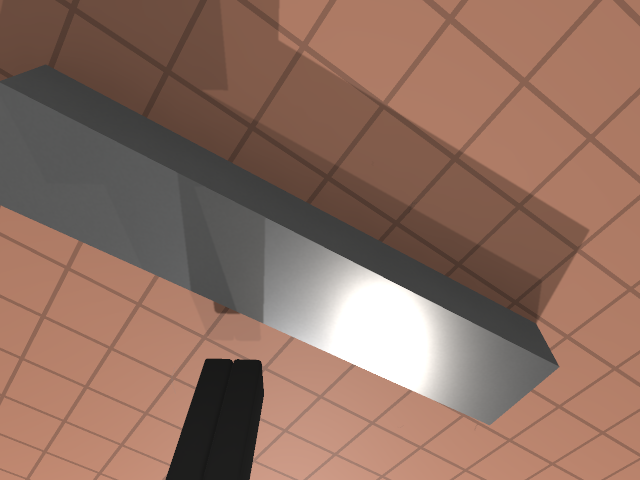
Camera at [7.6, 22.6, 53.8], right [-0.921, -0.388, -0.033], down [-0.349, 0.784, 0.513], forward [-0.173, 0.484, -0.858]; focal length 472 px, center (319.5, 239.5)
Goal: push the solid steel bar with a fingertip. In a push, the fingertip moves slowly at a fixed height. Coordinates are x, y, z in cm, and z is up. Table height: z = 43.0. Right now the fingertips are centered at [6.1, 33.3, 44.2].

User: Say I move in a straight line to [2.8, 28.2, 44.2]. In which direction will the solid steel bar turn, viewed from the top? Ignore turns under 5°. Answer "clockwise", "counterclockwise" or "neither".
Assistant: counterclockwise

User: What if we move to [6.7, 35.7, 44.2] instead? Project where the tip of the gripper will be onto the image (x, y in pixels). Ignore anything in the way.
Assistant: [195, 422]
